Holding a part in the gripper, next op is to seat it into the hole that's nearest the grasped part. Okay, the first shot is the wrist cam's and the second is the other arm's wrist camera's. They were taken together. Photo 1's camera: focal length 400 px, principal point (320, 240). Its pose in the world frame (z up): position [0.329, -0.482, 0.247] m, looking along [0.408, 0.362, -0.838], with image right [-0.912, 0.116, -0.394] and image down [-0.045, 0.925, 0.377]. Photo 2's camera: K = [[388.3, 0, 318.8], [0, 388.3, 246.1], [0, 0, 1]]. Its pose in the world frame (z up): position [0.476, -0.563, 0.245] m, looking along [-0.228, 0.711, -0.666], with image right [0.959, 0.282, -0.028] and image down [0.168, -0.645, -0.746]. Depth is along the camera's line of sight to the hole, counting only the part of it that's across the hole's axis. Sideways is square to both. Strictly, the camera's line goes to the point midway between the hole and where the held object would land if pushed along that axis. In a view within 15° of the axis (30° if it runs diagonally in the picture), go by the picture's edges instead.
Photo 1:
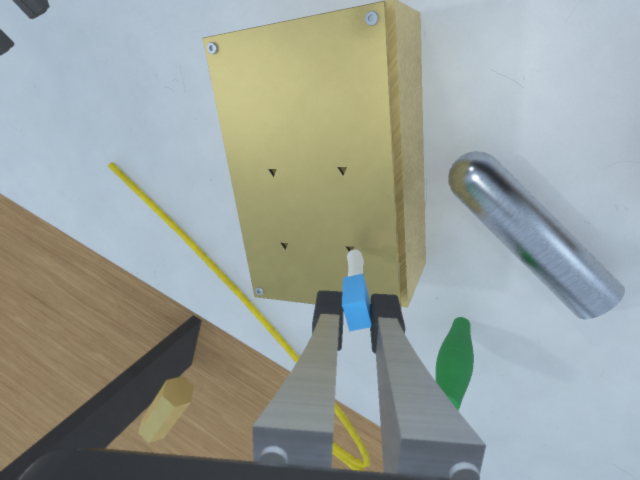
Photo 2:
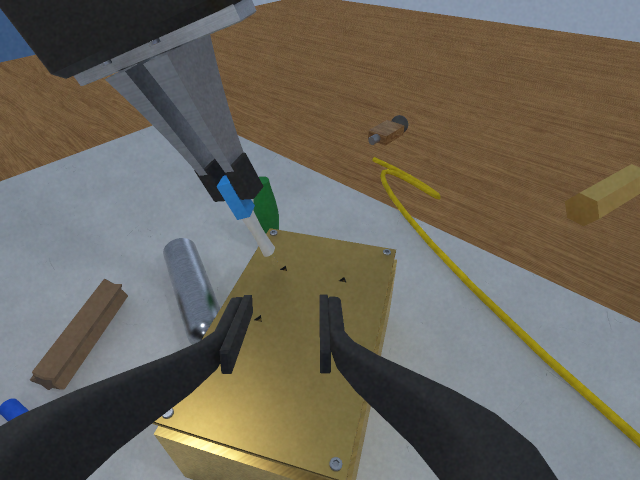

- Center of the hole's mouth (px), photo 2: (284, 268)
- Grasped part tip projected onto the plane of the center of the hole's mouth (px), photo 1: (357, 247)
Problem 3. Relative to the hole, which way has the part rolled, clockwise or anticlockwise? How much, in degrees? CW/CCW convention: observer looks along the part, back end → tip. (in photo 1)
Hard to tell from this view: probably between 21.0 degrees clockwise and 16.0 degrees anticlockwise. A closer look or another angle would help.
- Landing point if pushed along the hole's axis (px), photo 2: (277, 268)
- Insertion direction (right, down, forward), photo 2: [0.03, 0.75, 0.67]
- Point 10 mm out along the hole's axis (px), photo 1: (343, 257)
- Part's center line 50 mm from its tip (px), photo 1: (356, 297)
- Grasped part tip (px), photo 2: (276, 263)
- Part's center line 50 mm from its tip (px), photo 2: (238, 200)
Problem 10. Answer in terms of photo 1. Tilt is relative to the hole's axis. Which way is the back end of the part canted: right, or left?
It's canted right.
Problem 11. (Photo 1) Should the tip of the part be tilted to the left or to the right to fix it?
The tip should be tilted to the right.
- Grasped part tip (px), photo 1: (355, 251)
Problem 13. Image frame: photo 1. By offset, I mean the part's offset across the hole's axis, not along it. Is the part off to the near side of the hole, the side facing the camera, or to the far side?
near
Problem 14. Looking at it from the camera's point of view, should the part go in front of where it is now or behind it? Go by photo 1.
behind
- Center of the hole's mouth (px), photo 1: (350, 249)
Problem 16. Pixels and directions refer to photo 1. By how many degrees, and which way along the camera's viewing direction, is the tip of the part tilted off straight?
14.7° away from the camera
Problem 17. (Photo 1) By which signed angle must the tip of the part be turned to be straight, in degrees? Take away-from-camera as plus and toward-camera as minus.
-14.7°
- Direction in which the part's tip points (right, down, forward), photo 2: [0.36, 0.73, 0.58]
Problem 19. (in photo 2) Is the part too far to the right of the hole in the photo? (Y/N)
N
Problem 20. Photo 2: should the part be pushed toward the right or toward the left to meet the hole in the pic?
toward the right
